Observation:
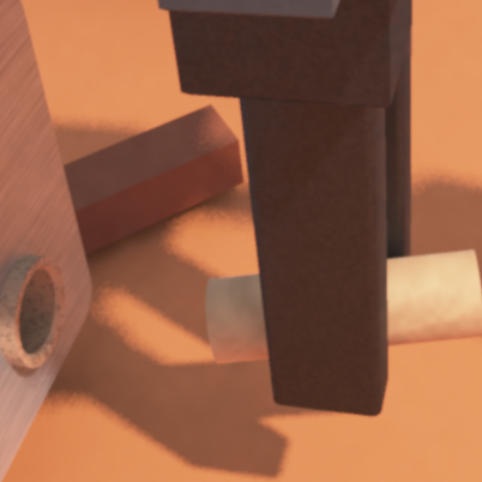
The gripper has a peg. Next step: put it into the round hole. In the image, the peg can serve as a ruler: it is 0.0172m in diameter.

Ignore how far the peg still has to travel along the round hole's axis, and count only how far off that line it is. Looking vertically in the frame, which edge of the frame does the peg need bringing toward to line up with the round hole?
The bottom edge

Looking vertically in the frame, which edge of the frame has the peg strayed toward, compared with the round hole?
The top edge

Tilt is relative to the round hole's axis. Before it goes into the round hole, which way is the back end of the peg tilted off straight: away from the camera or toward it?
The back end is tilted 5° away from the camera.

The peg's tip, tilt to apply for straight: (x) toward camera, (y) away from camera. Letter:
y

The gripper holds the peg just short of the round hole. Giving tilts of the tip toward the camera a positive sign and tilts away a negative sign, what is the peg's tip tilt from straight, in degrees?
+5°

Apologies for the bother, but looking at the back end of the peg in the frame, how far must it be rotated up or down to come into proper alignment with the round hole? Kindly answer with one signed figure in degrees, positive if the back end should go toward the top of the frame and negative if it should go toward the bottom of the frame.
-12°

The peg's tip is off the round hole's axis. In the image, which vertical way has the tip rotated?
Down

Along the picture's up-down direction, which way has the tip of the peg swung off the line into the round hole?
Downward

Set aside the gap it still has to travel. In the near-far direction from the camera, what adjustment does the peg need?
Move it farther from the camera.

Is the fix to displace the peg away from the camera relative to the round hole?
Yes
